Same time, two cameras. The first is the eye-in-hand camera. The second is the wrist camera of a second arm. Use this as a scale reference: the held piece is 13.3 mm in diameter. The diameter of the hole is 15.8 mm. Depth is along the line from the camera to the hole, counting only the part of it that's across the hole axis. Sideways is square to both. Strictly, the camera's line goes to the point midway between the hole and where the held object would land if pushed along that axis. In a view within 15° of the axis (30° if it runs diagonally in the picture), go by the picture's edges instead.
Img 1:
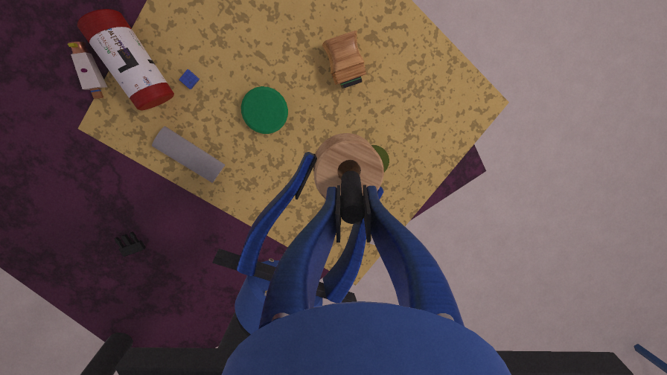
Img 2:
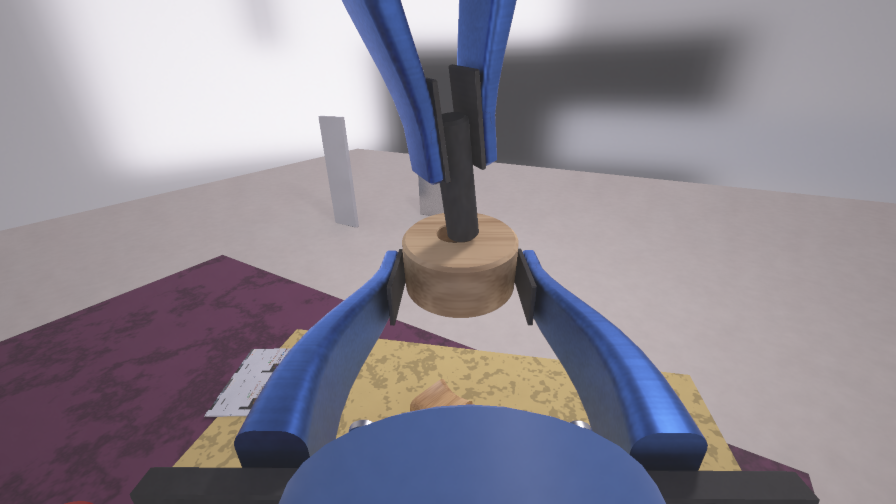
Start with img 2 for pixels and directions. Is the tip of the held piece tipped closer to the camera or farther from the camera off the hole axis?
Farther
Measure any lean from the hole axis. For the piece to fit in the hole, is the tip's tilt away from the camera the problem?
Yes
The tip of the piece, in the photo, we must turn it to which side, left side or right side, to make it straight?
left
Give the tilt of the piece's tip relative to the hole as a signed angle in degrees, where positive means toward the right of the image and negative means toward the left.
+6°
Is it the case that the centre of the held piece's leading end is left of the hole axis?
No
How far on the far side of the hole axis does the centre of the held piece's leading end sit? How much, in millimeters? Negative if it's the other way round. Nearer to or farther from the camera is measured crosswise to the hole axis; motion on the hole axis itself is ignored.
-4.0
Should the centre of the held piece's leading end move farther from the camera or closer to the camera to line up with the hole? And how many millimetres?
4.0 mm farther
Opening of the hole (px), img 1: [348, 171]
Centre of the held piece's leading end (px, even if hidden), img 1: [350, 178]
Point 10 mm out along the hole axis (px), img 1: [351, 176]
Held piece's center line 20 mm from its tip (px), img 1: [351, 191]
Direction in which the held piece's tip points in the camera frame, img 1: [0.04, -0.42, 0.91]
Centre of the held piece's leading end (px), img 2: [463, 234]
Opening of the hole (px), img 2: [454, 232]
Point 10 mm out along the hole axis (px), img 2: [454, 211]
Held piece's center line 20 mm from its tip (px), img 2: [458, 192]
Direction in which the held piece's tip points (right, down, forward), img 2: [0.13, 0.80, 0.59]
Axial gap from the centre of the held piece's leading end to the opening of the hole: 1.2 mm
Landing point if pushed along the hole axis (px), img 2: [463, 237]
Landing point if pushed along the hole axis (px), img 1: [350, 178]
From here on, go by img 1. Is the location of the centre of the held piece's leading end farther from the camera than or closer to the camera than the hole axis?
Farther
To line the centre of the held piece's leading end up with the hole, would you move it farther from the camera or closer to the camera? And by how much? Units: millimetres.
5.4 mm closer
